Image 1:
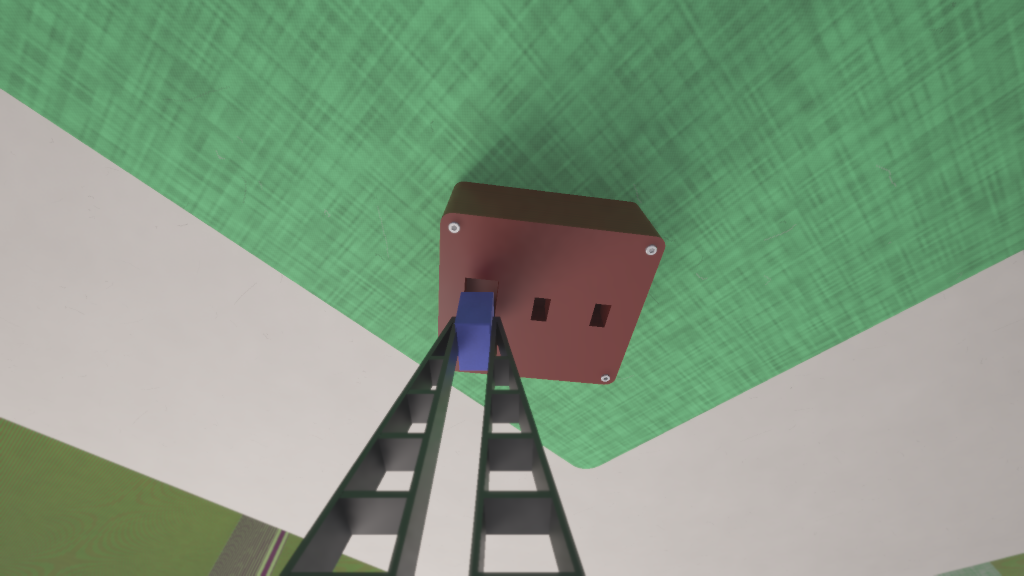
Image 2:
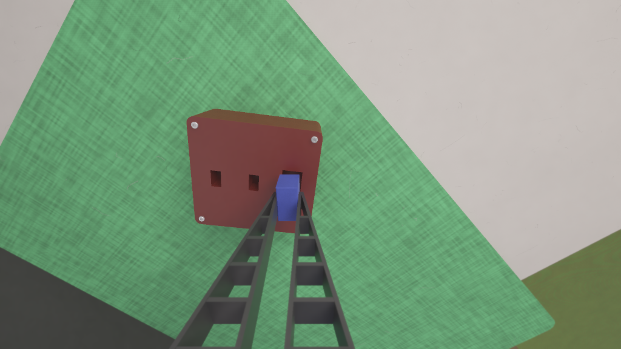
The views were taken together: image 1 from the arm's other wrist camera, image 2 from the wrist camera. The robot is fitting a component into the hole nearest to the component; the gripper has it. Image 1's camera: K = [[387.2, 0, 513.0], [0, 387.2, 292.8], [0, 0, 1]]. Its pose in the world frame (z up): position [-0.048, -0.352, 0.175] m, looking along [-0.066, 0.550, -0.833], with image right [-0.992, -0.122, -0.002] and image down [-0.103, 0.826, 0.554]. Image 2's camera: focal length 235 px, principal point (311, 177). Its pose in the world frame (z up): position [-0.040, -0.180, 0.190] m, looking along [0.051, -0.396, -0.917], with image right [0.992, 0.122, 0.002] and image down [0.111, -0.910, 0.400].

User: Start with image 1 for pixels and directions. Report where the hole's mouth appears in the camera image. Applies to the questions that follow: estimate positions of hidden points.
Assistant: (479, 303)

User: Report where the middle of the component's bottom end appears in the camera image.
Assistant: (478, 314)

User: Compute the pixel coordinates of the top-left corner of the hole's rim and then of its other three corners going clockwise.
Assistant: (465, 277), (499, 281), (493, 327), (462, 324)

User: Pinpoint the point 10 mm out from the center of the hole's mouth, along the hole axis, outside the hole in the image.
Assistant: (478, 317)

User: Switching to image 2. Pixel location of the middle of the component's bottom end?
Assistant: (290, 189)

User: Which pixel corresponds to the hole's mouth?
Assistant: (290, 187)

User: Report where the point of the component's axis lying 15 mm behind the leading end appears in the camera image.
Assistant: (288, 200)

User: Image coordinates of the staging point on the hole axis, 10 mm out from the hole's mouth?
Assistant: (289, 193)

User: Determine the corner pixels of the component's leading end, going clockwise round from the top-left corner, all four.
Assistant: (280, 174), (298, 174), (299, 204), (282, 204)

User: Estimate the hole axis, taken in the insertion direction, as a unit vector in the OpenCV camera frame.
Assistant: [0.00, -0.40, 0.92]

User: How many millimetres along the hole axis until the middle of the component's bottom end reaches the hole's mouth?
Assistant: 6.5 mm

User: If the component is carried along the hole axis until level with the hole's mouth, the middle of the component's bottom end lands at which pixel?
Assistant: (290, 185)

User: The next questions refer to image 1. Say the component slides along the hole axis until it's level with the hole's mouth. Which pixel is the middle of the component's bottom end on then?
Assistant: (479, 305)

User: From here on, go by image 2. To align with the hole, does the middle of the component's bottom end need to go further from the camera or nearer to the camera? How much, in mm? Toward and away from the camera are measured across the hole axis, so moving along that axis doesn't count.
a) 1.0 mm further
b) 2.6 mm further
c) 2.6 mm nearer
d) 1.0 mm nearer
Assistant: a

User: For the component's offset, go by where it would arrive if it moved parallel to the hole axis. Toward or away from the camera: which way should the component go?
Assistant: Away from the camera

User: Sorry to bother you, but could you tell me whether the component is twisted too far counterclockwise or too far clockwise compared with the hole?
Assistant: Counterclockwise

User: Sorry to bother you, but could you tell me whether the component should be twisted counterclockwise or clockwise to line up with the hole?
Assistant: Clockwise

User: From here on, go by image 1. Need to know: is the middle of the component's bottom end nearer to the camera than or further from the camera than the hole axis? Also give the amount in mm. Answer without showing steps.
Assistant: 1.0 mm further

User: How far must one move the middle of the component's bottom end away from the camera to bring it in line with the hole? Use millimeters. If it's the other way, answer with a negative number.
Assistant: -1.0
